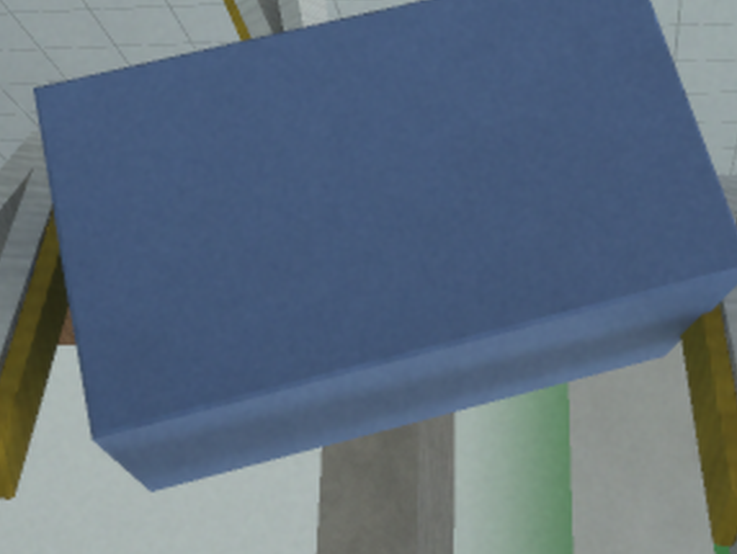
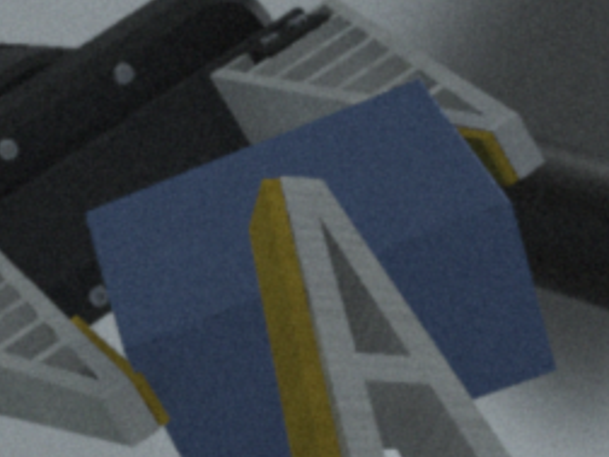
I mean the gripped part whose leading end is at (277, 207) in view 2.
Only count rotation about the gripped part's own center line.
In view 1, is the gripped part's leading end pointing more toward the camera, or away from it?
Away
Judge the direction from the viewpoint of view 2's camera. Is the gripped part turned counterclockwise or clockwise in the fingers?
Clockwise
